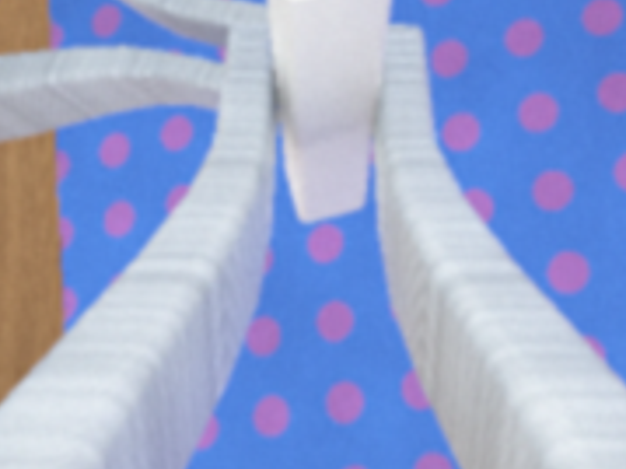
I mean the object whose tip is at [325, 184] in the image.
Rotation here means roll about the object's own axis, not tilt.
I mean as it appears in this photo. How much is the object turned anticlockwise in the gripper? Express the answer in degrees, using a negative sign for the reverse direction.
16

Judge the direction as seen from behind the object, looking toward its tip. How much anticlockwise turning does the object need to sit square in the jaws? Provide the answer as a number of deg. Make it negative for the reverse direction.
-16

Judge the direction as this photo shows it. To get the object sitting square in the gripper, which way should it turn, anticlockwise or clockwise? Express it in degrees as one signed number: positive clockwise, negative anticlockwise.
16
